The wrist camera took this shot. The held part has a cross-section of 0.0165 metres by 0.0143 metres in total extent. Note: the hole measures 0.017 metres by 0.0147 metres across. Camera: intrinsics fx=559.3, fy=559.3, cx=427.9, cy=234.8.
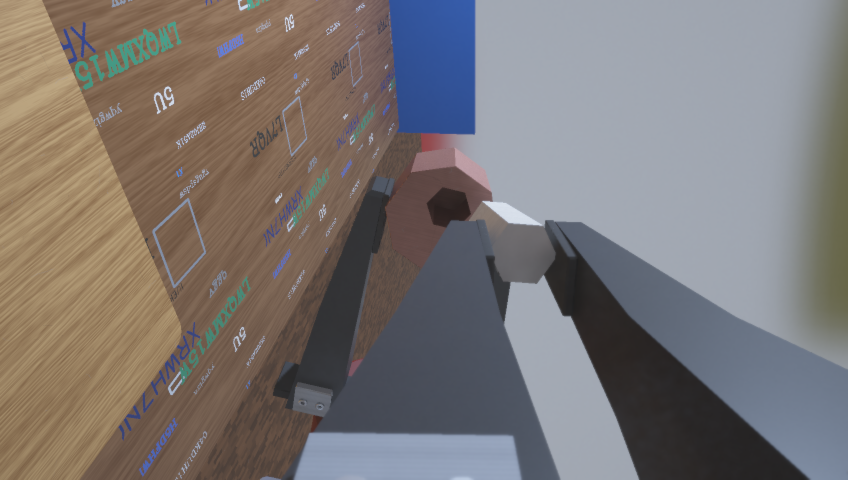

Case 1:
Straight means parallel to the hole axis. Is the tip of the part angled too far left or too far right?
Too far left
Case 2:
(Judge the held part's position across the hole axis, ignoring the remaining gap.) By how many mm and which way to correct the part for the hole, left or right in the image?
14.9 mm left
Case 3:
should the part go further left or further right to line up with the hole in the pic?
further left
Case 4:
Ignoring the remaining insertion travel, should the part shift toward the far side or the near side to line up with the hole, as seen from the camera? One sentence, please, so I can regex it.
It should shift toward the near side.
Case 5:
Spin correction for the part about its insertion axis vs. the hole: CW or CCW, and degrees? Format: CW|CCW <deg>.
CW 9.3
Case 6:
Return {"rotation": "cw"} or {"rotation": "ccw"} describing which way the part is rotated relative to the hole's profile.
{"rotation": "ccw"}
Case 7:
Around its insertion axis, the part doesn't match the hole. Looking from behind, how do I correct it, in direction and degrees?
Clockwise by 9.3°
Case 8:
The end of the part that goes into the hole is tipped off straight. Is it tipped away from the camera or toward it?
away
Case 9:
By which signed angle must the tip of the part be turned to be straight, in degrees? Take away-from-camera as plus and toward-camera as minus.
-9.9°
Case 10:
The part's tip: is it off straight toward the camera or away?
Away, by 9.9°.
